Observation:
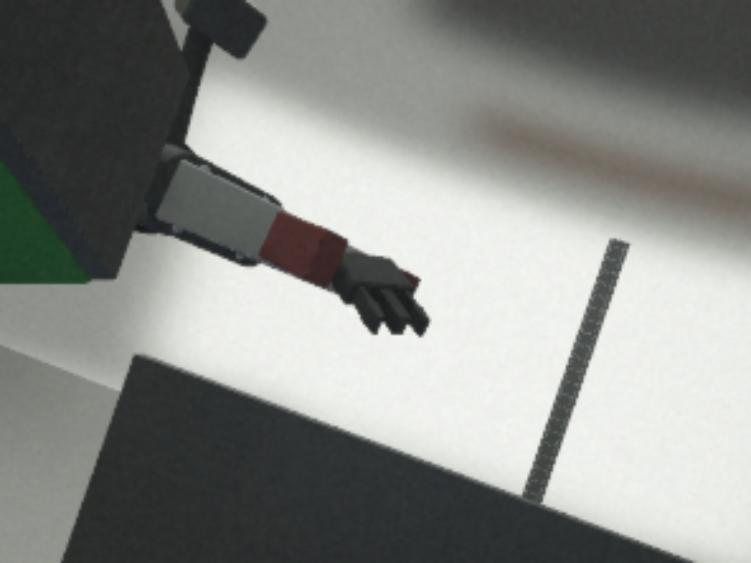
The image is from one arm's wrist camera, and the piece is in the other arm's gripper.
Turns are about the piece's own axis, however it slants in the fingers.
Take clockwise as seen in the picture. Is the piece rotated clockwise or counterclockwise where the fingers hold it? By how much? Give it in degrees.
counterclockwise, 18°
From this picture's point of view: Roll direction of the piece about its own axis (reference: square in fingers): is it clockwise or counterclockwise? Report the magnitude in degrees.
counterclockwise, 18°
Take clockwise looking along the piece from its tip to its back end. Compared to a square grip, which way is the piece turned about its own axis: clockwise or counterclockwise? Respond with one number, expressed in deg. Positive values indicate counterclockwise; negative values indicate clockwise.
18
